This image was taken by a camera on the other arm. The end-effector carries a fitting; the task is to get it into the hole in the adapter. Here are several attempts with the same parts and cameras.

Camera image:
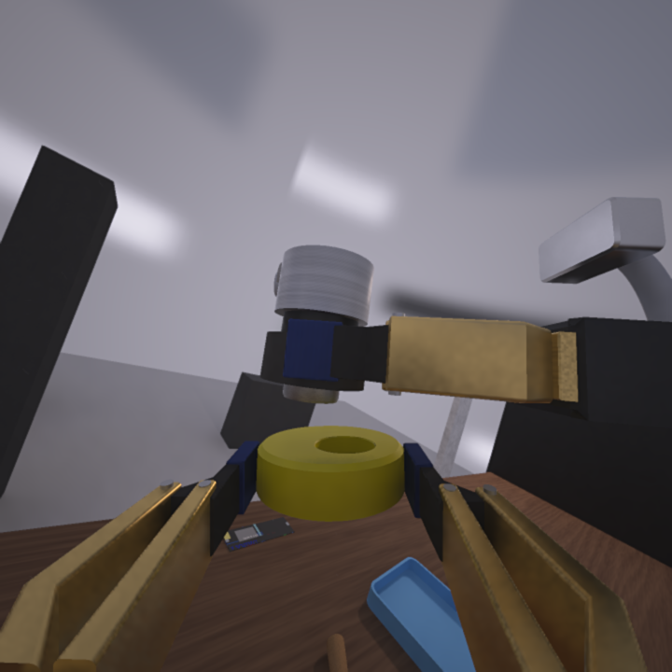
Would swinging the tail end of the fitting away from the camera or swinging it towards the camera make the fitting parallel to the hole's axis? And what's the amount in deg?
Away, 2°

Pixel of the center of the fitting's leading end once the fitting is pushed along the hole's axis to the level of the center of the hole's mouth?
(309, 442)

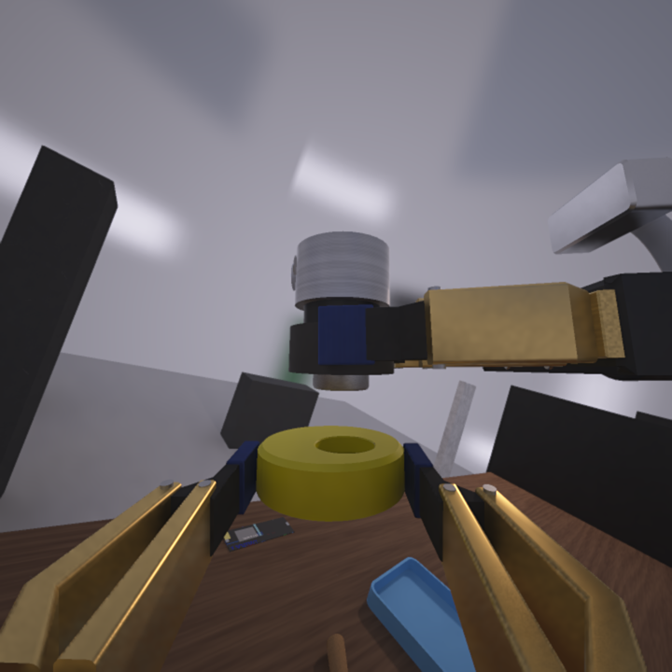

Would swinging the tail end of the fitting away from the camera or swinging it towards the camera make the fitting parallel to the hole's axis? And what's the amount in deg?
Away, 2°

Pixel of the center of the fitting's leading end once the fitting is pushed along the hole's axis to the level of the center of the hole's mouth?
(340, 443)

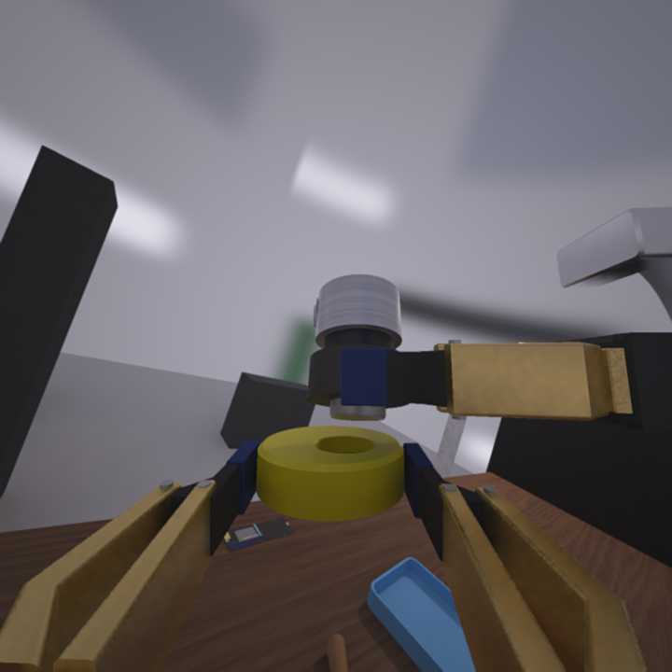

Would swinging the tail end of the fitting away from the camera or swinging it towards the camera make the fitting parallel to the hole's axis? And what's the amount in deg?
Towards, 16°

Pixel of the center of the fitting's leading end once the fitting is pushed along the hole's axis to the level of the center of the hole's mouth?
(357, 442)

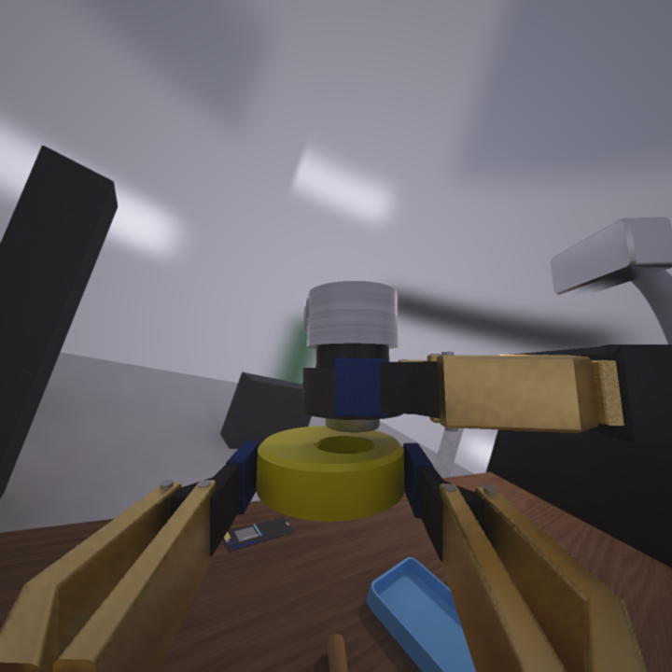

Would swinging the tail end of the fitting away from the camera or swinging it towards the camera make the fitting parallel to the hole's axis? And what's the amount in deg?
0°

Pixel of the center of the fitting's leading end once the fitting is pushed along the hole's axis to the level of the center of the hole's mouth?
(352, 439)

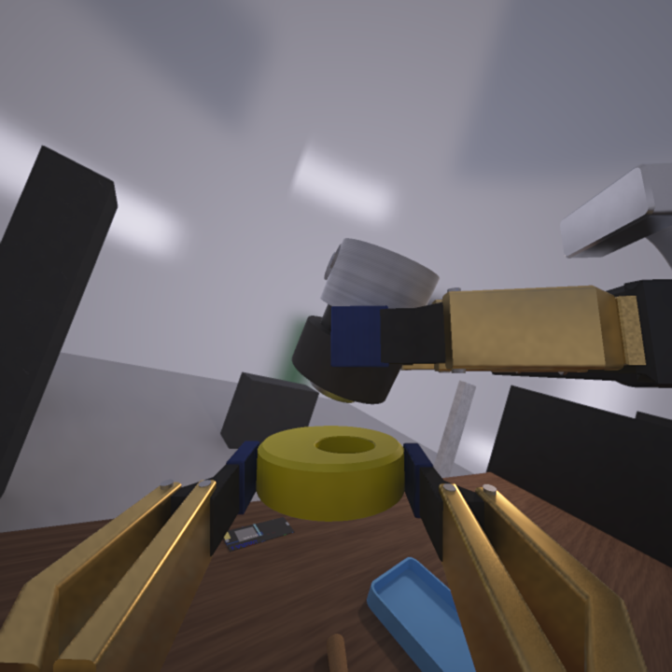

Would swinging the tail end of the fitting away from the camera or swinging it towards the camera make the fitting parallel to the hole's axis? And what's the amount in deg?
Away, 19°

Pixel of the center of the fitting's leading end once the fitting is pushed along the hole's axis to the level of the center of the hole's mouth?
(333, 440)

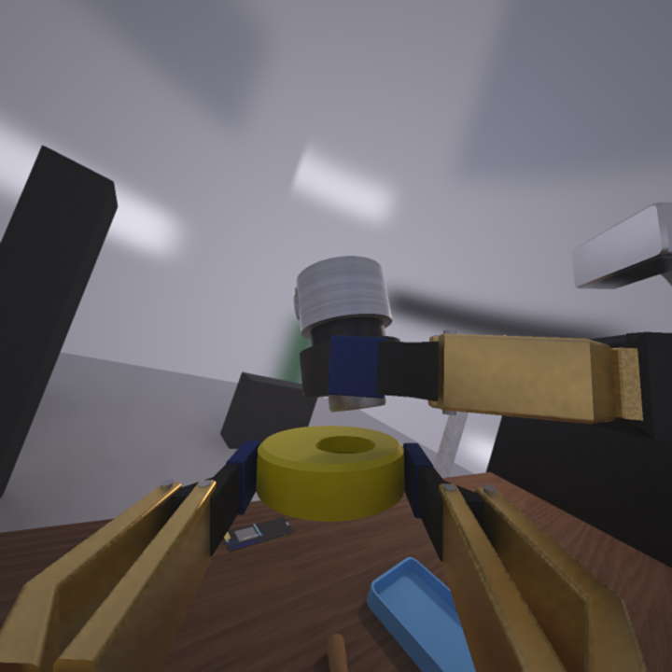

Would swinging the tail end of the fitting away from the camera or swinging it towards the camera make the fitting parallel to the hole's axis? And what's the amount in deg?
Towards, 6°

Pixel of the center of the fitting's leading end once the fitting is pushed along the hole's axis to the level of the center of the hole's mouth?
(358, 444)

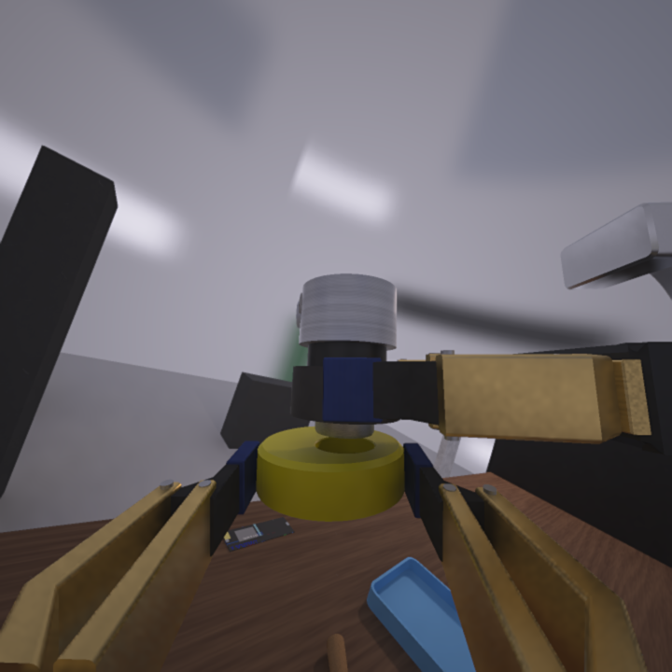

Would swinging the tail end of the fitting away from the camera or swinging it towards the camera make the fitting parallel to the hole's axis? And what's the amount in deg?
Towards, 2°

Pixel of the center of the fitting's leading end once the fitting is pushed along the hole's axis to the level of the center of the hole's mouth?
(344, 445)

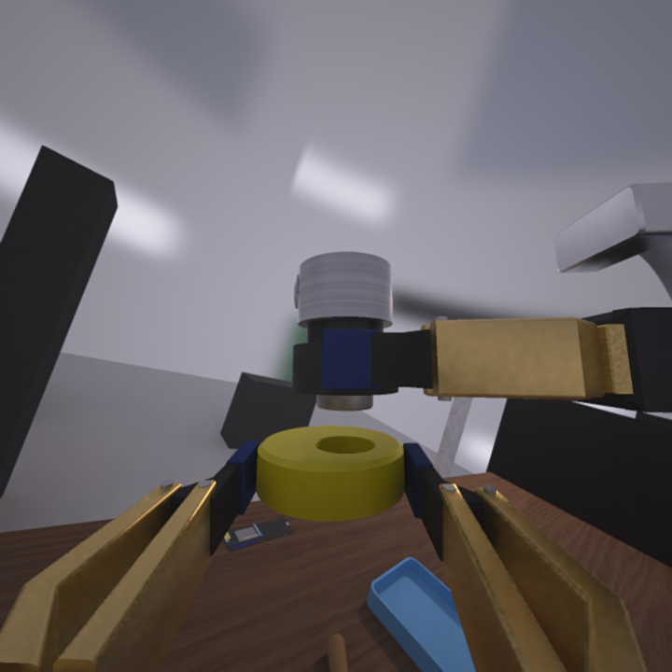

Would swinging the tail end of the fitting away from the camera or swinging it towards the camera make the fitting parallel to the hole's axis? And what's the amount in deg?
0°

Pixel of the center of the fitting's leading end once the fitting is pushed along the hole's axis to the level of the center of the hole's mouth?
(344, 443)
